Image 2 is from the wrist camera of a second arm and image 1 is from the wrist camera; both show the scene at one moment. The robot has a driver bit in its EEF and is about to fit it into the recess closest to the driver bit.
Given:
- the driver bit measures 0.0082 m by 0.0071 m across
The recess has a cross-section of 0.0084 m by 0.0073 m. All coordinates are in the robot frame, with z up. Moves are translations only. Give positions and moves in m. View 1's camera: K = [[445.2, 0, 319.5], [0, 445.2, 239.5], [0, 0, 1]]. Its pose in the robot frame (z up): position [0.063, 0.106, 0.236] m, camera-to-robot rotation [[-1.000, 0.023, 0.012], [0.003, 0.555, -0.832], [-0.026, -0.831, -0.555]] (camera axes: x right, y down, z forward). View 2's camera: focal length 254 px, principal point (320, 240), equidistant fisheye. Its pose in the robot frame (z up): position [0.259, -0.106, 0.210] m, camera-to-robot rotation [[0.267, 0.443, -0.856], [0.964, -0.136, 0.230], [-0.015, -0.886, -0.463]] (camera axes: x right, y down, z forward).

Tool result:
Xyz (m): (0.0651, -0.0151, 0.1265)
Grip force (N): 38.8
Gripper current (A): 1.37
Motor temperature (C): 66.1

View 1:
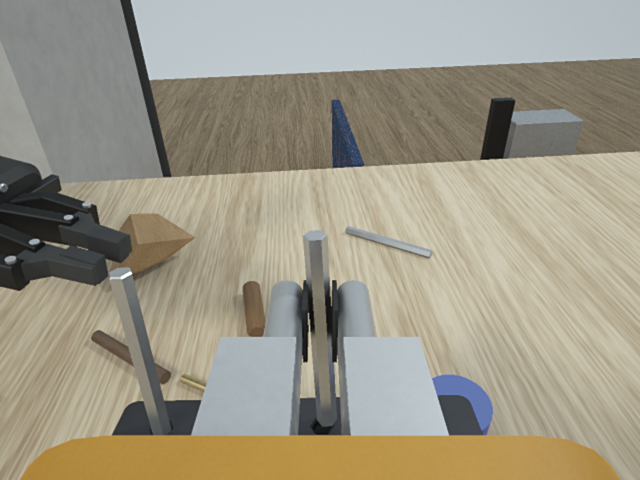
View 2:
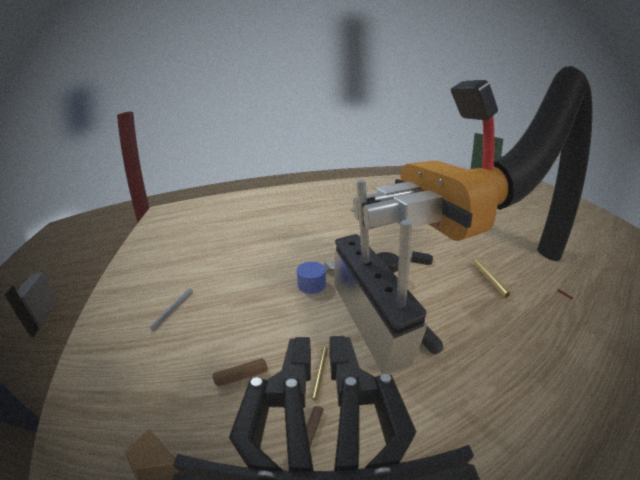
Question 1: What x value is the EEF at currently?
0.0651

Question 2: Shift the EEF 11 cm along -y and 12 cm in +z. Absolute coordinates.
(0.0651, -0.1251, 0.2465)
